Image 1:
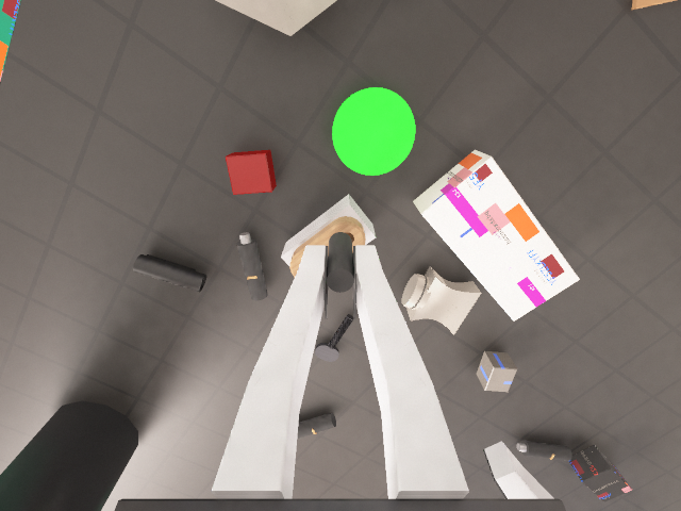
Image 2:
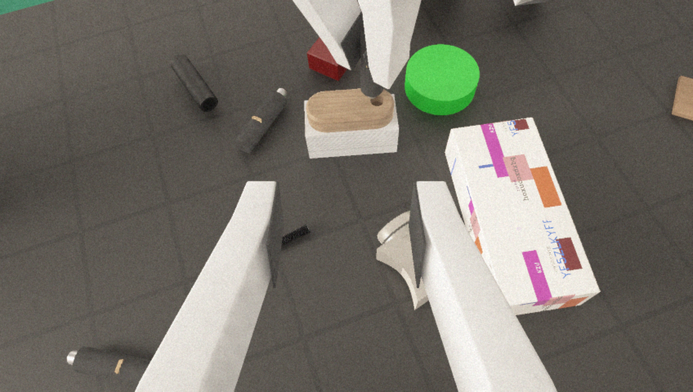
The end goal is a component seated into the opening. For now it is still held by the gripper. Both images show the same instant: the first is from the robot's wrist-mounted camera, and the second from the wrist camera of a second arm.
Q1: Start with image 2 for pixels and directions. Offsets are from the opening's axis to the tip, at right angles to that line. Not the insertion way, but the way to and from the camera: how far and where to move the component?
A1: 2.7 mm closer to the camera

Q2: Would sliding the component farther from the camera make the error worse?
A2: Yes

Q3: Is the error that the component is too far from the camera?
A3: Yes

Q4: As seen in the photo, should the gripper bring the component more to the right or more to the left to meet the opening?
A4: It should bring it more to the right.
